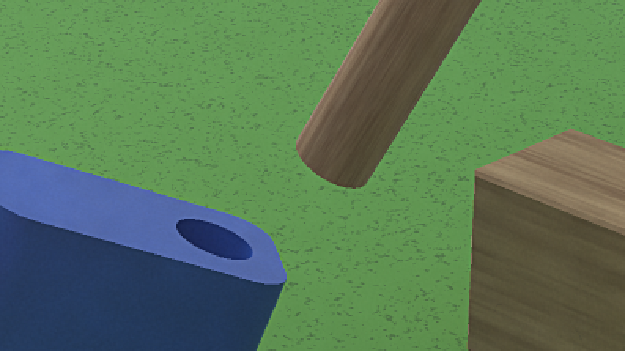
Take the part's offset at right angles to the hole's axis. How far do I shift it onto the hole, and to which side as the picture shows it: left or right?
16.1 mm to the left
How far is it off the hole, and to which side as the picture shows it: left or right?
16.1 mm to the right
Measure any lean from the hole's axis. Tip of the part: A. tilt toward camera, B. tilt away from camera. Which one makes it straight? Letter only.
A
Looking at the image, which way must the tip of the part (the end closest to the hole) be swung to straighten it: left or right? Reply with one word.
right
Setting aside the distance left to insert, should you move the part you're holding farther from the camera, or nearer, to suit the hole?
Farther
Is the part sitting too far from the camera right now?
No
